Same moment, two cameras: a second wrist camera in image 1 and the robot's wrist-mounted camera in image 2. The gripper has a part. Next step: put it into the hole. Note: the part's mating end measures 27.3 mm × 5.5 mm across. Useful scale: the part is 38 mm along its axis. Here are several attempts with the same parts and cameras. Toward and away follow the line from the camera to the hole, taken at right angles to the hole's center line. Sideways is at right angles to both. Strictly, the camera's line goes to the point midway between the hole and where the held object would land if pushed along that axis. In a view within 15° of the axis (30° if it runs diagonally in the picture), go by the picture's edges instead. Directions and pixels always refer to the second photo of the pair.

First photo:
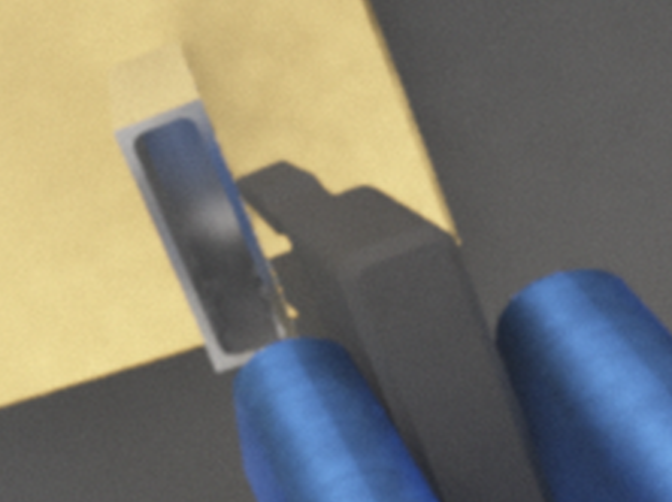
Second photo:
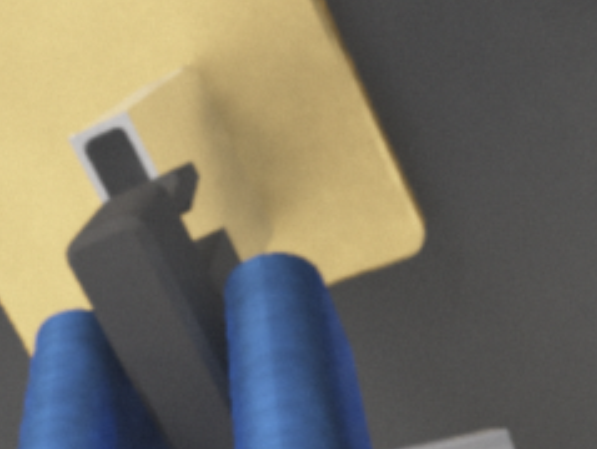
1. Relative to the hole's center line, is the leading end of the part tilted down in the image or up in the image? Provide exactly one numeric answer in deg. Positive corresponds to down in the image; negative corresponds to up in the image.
5
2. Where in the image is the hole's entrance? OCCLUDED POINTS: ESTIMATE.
[150, 228]
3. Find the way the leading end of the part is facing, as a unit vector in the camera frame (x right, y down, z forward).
[0.16, -0.28, 0.95]
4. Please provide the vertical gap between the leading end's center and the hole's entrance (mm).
1.4

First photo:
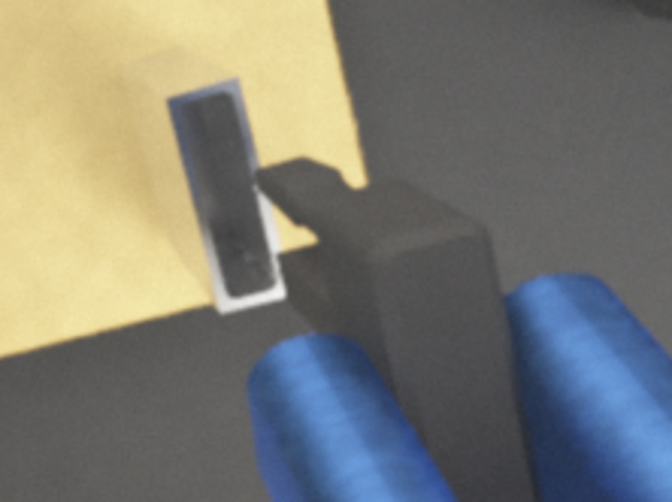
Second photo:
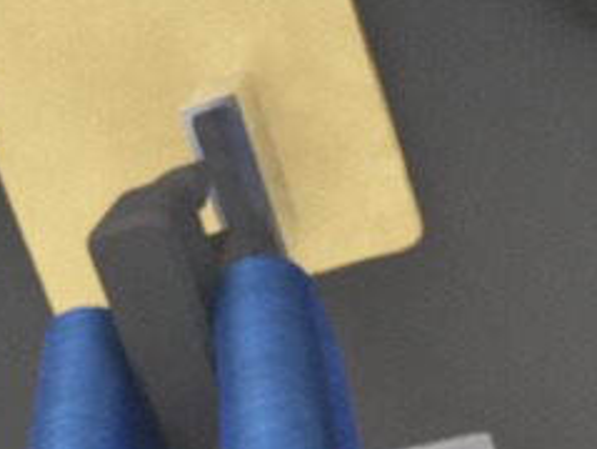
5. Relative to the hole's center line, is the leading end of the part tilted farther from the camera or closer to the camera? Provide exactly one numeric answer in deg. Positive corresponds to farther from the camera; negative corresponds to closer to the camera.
0
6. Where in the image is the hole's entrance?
[237, 193]
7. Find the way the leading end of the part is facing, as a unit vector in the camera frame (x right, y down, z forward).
[0.16, -0.28, 0.95]
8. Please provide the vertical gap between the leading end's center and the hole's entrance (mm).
30.0

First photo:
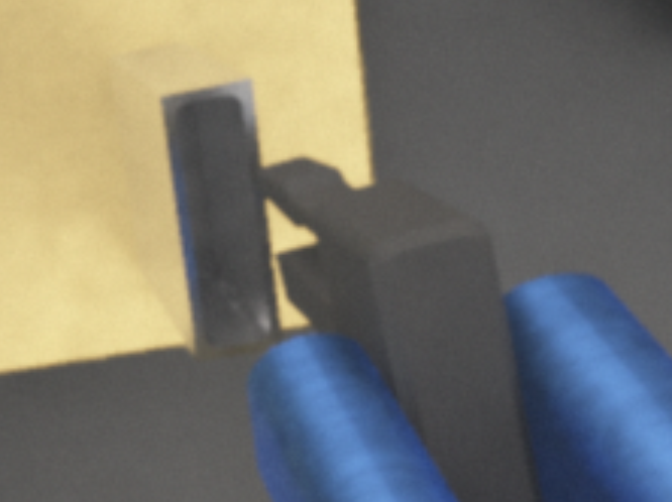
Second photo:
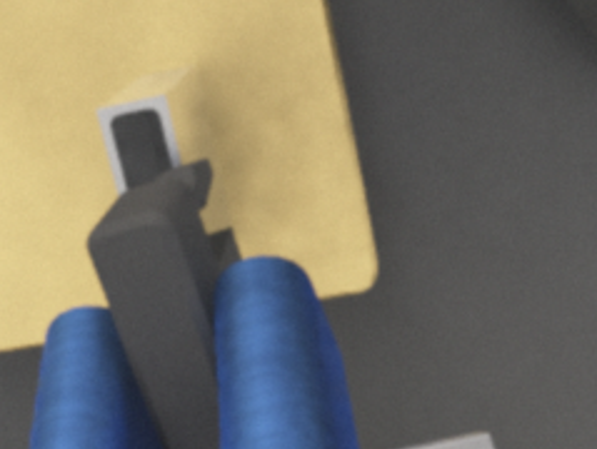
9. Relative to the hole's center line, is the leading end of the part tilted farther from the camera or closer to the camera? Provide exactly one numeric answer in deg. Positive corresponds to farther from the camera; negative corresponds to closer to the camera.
0
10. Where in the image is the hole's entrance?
[158, 215]
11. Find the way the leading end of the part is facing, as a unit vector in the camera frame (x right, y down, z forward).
[0.16, -0.28, 0.95]
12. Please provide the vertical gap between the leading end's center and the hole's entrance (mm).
2.0

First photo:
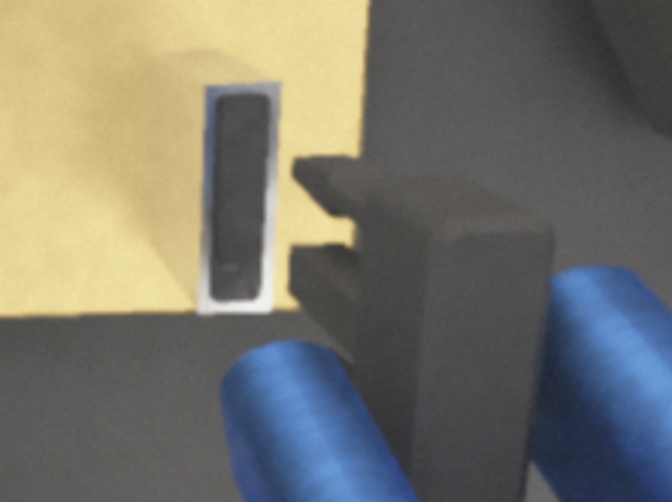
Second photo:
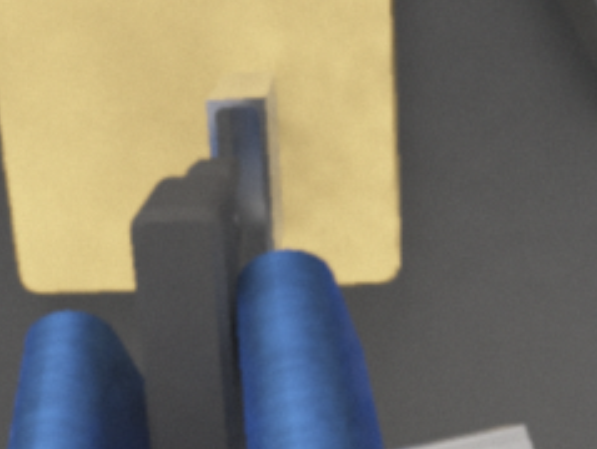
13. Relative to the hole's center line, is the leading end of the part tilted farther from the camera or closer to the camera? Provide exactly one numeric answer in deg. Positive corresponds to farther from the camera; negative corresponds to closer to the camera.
0
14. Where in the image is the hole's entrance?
[242, 195]
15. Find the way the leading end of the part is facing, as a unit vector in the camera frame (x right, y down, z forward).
[0.16, -0.28, 0.95]
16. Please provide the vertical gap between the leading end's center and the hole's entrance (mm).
28.7

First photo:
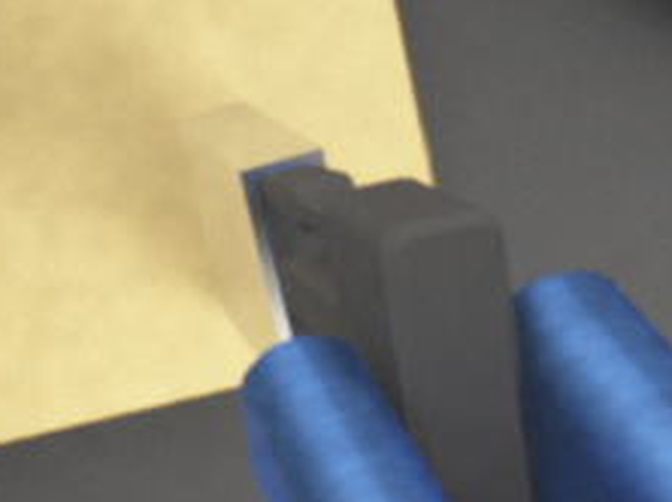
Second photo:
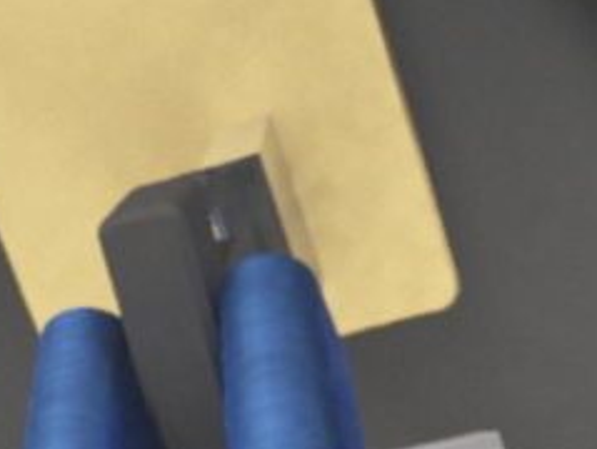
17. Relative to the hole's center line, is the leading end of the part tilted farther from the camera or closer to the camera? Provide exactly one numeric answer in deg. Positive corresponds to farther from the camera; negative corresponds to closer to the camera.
2
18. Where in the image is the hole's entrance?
[261, 262]
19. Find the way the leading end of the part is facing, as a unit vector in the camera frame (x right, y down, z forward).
[0.17, -0.24, 0.96]
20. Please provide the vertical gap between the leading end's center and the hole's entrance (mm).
12.0
